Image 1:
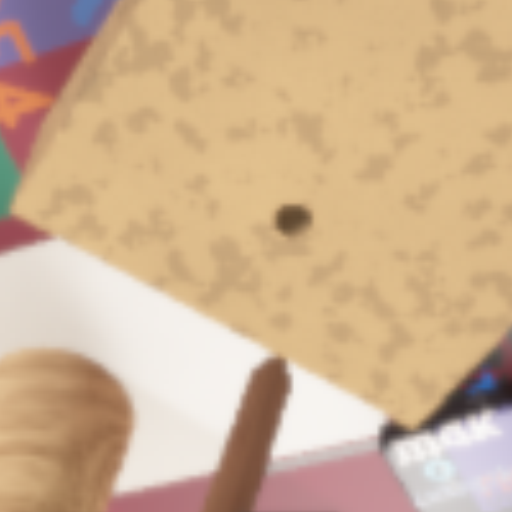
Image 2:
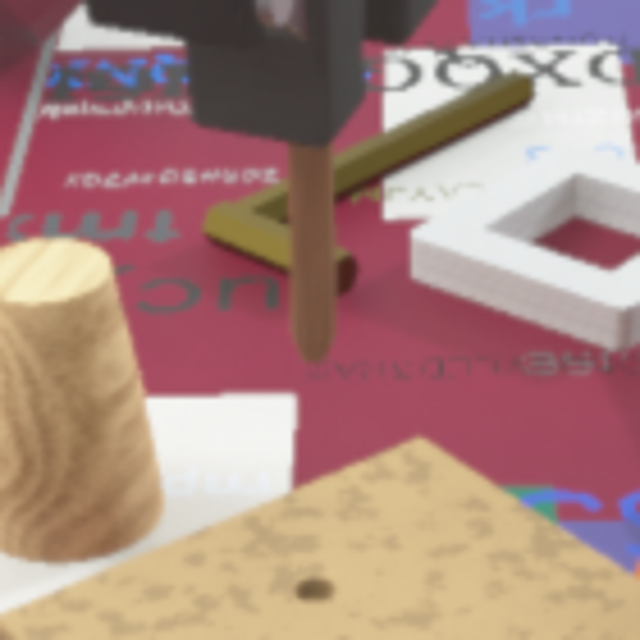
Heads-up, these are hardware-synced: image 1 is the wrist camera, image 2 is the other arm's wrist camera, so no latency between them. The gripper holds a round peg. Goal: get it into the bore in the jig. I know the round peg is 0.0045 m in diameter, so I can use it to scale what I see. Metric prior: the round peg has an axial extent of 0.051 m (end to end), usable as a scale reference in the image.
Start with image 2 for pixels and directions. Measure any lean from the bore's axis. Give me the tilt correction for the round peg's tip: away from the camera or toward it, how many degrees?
Away from the camera, 10°
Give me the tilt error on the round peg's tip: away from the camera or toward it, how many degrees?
Toward the camera, 10°
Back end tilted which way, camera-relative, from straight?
Away from the camera.
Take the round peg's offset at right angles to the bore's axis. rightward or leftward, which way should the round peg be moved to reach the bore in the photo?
leftward
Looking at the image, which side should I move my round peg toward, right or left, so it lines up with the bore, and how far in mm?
Left, 1 mm
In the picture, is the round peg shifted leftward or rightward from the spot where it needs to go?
It's shifted rightward.
